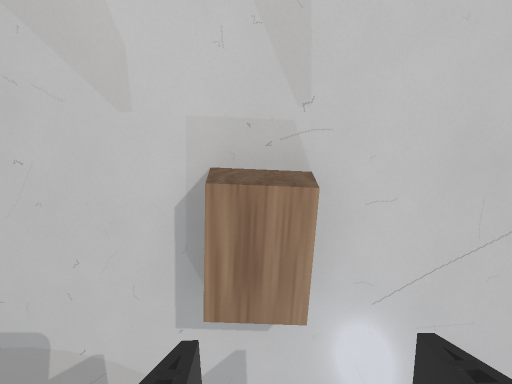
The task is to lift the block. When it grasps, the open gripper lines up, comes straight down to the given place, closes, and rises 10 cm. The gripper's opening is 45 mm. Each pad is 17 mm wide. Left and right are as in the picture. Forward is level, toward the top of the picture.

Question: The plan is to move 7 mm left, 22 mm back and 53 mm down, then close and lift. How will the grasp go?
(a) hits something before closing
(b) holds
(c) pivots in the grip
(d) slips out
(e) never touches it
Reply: b

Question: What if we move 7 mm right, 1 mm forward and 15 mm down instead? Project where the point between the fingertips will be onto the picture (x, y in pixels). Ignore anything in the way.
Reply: (328, 325)

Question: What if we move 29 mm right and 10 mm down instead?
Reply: (427, 340)

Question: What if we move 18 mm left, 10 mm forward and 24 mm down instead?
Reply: (226, 273)

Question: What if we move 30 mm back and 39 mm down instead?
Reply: (289, 367)
